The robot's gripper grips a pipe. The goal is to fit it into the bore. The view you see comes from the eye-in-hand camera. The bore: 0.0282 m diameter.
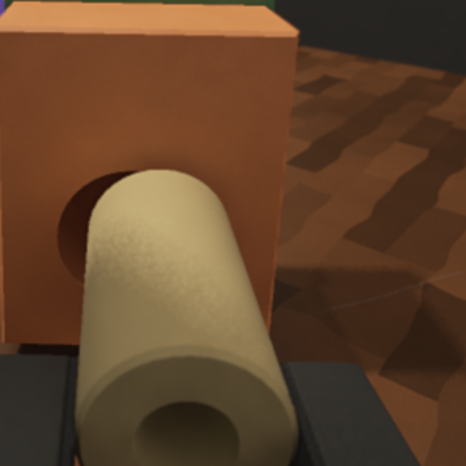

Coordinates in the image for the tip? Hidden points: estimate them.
(158, 234)
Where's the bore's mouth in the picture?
(130, 238)
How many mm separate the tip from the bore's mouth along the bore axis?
2.7 mm
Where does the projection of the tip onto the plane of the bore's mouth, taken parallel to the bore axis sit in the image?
(157, 226)
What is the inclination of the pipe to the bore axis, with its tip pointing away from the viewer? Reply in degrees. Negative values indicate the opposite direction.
0
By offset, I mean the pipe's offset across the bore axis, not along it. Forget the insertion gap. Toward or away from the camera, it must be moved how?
Away from the camera
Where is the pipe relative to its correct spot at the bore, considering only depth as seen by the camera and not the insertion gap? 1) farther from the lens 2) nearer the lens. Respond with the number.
2
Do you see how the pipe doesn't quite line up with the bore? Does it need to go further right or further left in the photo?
It needs to go further left.
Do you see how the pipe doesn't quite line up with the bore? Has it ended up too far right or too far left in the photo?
It's ended up too far right.
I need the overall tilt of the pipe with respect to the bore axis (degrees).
0
